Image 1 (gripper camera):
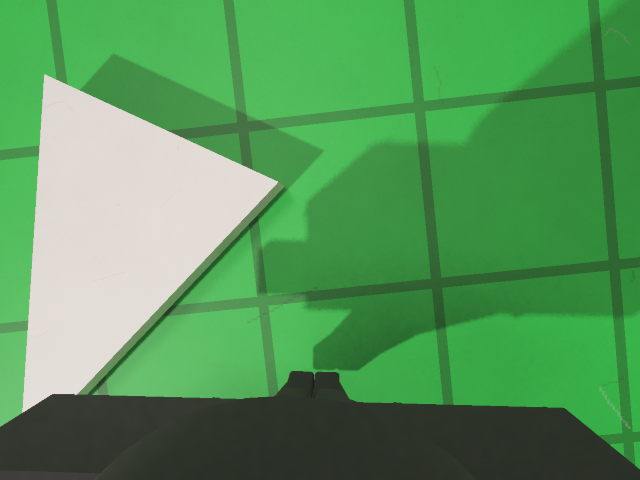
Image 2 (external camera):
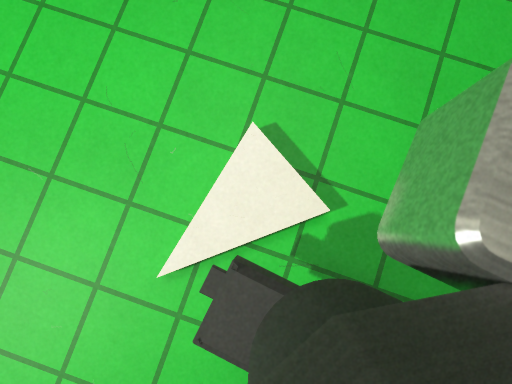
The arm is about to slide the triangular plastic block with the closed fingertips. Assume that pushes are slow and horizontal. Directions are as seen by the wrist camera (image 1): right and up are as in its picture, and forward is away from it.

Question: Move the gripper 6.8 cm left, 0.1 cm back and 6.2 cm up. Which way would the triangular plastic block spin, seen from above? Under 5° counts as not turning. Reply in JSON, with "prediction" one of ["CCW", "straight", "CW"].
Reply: {"prediction": "CCW"}
